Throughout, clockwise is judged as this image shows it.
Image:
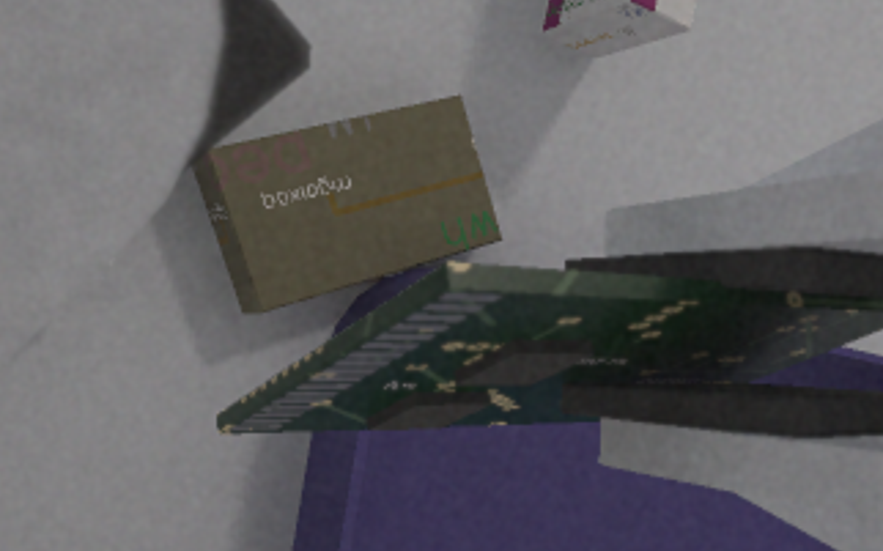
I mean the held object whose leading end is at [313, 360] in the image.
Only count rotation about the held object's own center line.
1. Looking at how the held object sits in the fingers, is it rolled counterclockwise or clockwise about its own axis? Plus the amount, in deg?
17.5° counterclockwise

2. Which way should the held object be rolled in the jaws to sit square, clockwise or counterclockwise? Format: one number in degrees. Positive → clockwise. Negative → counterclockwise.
+17.5
